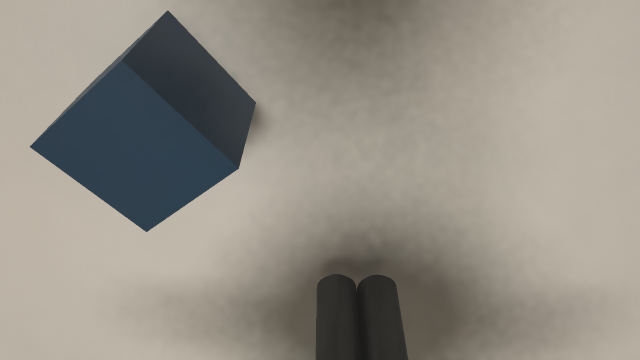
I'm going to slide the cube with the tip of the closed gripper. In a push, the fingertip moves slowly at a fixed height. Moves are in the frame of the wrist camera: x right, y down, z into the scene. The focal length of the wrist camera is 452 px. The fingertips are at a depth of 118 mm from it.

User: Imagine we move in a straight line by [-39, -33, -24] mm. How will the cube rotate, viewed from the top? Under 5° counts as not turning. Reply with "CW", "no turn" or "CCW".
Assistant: CW

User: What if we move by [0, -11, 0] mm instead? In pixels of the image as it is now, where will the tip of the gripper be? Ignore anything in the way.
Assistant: [355, 245]
